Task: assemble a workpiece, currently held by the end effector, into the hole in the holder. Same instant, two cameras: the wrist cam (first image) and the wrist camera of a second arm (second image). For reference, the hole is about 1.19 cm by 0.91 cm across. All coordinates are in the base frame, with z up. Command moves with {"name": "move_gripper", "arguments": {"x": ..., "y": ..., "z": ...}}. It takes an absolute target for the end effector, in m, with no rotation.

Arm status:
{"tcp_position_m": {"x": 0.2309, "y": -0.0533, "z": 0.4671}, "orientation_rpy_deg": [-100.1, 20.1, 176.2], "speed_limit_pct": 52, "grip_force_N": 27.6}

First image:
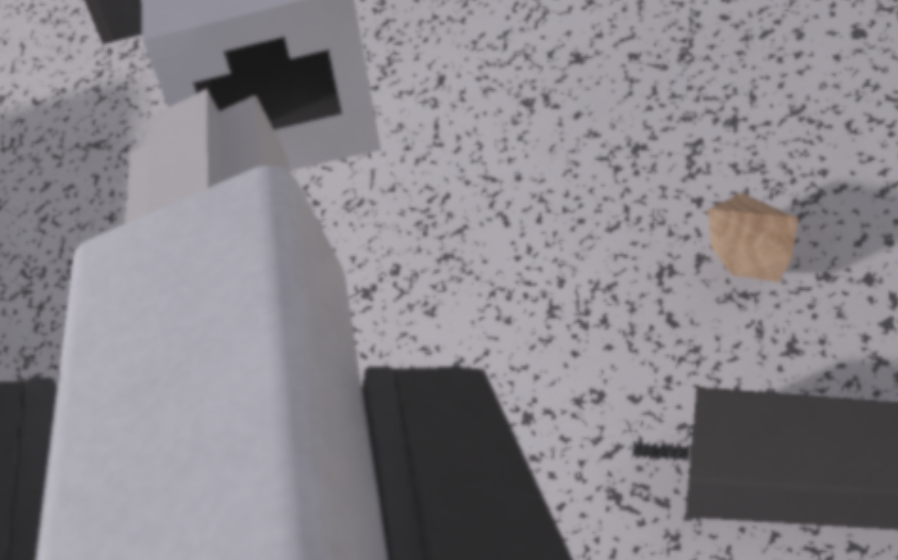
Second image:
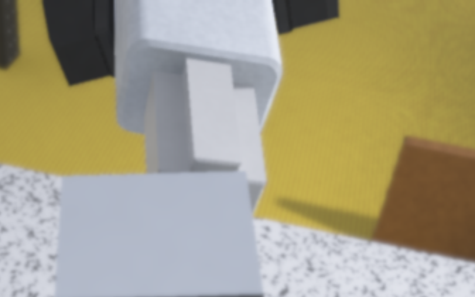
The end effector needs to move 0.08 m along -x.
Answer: {"name": "move_gripper", "arguments": {"x": 0.1509, "y": -0.0533, "z": 0.4671}}
